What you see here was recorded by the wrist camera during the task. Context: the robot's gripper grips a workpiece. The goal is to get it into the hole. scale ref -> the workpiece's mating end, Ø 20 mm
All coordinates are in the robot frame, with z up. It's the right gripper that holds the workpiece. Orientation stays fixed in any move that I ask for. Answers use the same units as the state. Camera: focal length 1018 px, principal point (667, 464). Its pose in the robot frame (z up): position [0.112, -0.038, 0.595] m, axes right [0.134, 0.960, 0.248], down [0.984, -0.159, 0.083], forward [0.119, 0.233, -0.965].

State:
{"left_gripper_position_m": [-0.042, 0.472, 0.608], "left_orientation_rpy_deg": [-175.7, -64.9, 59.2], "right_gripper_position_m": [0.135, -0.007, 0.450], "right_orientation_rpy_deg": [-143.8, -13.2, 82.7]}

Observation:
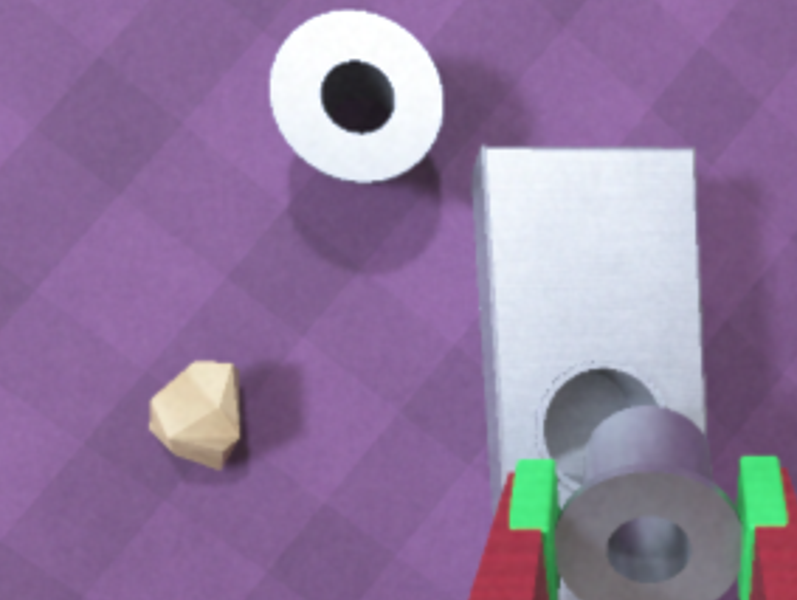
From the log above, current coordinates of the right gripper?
[0.135, -0.007, 0.450]

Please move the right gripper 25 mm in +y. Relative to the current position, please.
[0.000, 0.025, 0.000]

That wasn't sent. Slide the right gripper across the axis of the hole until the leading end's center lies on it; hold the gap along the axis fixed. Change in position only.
[-0.005, -0.004, 0.000]

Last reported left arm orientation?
[-175.7, -64.9, 59.2]
